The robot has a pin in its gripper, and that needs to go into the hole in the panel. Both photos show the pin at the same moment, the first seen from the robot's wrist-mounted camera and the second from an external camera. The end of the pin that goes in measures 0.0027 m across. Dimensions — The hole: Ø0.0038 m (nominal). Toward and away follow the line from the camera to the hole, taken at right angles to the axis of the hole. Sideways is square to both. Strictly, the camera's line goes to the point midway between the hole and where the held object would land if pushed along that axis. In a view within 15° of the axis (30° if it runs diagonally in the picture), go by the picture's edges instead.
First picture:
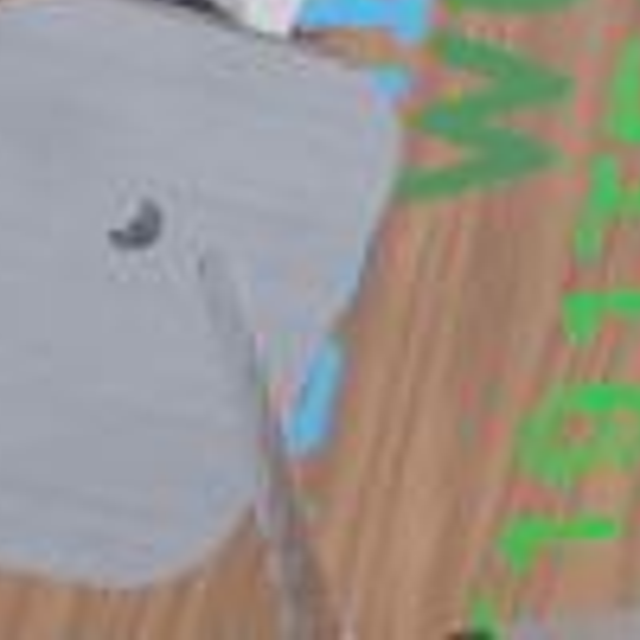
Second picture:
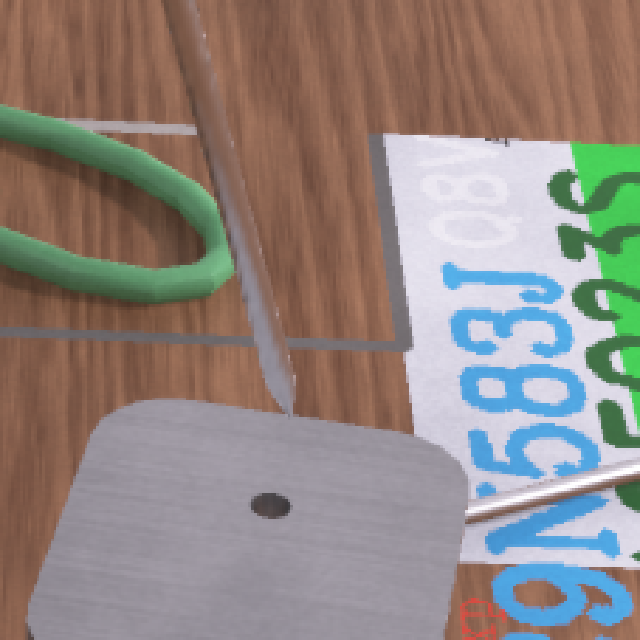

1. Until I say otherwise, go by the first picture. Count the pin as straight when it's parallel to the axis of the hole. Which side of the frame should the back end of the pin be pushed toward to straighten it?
Right
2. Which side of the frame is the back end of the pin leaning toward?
Left
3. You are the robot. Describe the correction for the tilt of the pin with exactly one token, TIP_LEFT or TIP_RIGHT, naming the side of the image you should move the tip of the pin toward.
TIP_LEFT
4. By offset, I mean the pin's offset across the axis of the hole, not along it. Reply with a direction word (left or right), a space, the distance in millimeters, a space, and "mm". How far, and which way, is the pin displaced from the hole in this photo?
right 2 mm
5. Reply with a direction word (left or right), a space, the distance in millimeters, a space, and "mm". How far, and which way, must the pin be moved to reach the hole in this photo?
left 2 mm
